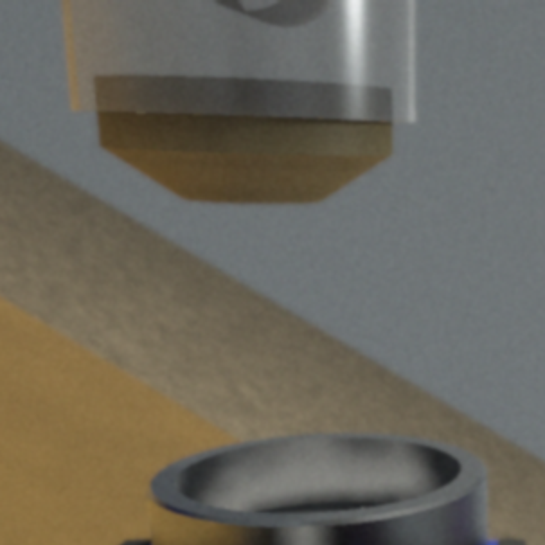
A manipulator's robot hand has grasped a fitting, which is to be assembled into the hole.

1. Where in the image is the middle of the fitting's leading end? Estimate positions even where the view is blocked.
[253, 199]
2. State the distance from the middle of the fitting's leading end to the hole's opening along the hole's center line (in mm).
27 mm
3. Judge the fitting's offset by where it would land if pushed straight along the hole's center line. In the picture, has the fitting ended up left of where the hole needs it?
Yes
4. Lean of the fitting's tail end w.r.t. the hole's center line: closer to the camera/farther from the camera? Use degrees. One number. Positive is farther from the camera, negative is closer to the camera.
-2
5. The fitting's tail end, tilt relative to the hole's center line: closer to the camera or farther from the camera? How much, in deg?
Closer, 2 deg
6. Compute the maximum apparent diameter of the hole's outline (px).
287 px
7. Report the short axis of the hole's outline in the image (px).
74 px
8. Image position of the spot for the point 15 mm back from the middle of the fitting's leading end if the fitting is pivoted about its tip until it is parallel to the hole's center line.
[241, 36]
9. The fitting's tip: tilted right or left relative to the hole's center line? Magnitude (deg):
Left, 2 deg
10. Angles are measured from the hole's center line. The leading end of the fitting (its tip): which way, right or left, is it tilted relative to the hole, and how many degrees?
Left, 2°
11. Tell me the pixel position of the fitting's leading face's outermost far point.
[254, 195]
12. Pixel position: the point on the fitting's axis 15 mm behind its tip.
[245, 36]
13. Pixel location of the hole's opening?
[321, 470]
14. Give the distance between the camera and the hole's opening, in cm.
11.7 cm
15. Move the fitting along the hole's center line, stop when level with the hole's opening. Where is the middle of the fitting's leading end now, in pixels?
[272, 464]
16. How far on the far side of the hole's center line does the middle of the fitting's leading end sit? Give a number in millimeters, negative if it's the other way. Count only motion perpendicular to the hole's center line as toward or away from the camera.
4
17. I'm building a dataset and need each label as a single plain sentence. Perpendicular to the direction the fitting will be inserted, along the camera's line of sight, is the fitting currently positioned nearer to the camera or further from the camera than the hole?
It is positioned further from the camera.
